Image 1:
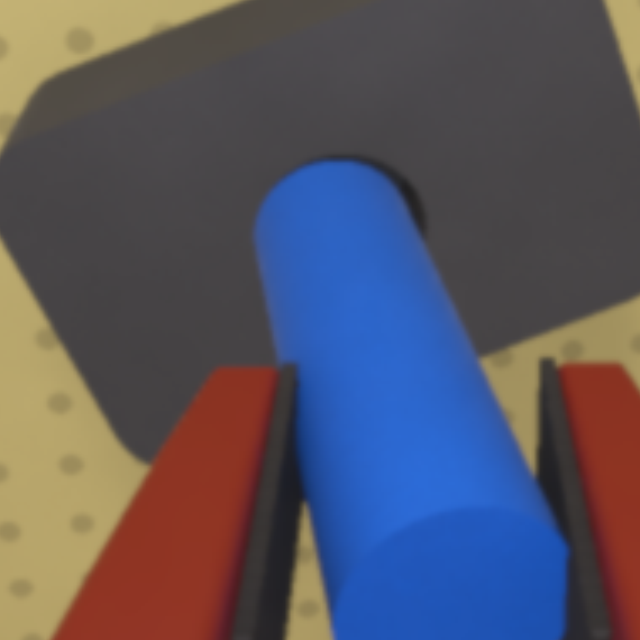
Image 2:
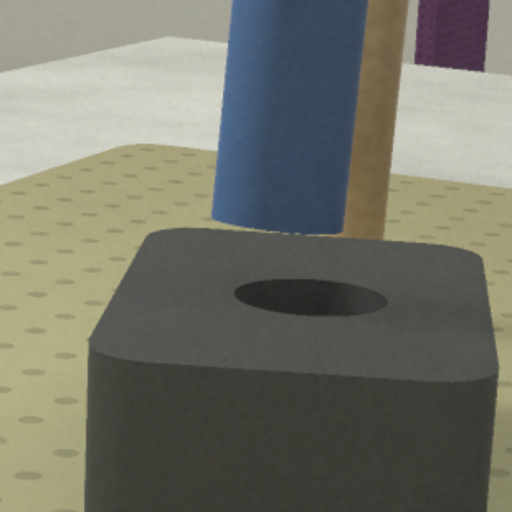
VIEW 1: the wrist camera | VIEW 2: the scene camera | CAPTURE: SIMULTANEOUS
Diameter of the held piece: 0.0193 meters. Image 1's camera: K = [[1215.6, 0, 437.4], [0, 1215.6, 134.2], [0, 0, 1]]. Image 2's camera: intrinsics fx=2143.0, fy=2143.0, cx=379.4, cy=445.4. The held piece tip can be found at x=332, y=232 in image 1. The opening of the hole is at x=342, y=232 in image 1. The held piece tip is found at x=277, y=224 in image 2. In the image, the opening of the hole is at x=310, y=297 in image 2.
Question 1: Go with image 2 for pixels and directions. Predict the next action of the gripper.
Swing the held piece's rear end 3 degrees to the left and 5 degrees nearer to the camera, pivoting on its tip. Move the held piece 6 mm to the right. Then push it straight in.
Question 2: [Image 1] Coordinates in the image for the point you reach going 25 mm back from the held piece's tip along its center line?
x=366, y=336
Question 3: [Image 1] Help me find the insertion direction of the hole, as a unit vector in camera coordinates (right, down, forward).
[-0.12, -0.37, 0.92]
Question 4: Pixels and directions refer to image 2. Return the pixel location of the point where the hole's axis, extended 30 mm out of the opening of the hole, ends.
x=322, y=93
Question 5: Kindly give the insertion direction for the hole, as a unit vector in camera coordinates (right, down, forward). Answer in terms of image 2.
[-0.07, 0.95, 0.30]
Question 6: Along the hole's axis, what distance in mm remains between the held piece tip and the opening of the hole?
10 mm
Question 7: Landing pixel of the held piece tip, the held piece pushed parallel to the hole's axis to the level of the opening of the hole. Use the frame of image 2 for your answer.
x=273, y=294
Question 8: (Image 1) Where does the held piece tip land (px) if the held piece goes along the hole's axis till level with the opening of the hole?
x=329, y=197
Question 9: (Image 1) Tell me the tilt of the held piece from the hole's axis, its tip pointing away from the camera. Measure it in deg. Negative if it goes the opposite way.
-1
